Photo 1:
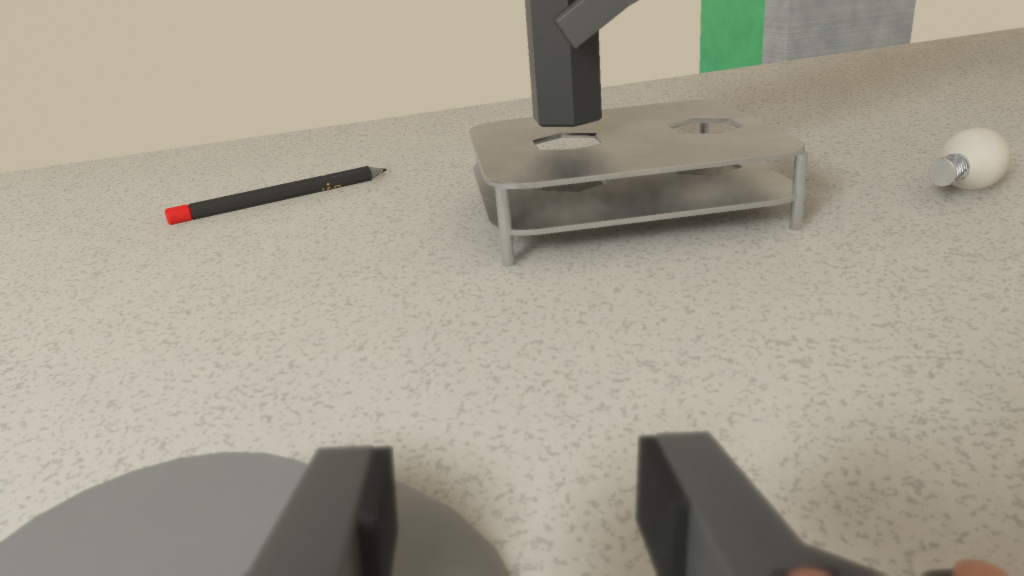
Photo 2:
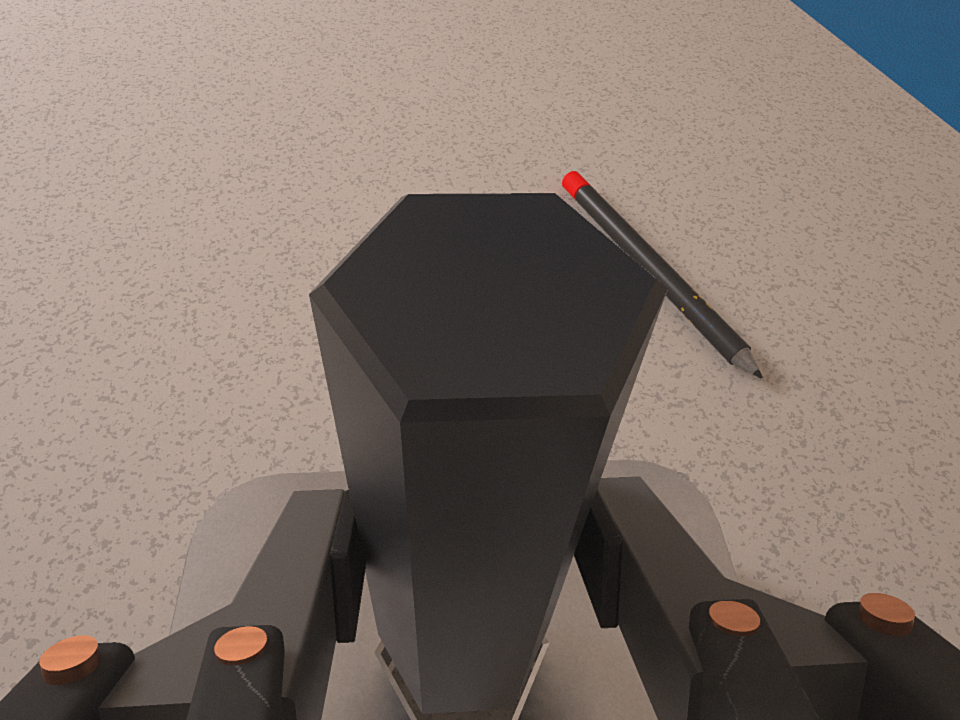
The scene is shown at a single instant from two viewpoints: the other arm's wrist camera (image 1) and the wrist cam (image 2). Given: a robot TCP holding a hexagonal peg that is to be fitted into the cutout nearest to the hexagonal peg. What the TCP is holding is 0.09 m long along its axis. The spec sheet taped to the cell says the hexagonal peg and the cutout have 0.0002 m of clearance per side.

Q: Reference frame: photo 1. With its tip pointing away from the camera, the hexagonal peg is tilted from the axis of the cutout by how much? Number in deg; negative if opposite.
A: -1
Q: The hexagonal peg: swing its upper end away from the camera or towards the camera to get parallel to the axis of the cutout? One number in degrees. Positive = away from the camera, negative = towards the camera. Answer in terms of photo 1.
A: -1
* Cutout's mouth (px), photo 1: [568, 140]
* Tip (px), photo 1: [567, 120]
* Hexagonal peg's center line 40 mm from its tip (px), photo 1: [561, 23]
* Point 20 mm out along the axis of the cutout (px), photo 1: [565, 95]
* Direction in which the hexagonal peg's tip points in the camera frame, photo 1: [0.08, 0.91, 0.42]
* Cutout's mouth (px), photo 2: [462, 647]
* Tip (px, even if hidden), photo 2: [464, 632]
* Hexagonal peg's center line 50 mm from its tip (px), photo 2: [474, 502]
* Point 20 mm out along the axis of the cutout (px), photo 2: [464, 610]
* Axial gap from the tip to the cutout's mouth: 9 mm
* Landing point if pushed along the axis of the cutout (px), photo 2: [463, 647]
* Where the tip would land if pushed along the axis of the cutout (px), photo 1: [568, 140]
